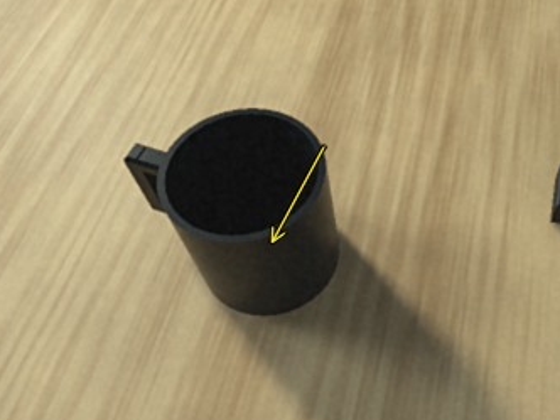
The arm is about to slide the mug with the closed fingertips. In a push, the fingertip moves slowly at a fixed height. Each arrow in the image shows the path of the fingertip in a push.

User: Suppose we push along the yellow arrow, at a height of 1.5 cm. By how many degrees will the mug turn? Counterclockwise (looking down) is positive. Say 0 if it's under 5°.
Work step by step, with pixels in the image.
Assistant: The push goes from (323, 146) to (272, 241).
In the image, it goes mostly down.
The center of mass is at (250, 219). Projected to the push's height, it's at (257, 237).
The push's line passes right of the center of mass.
Pushing down, right of the center of mass, turns it clockwise.
Answer: -11
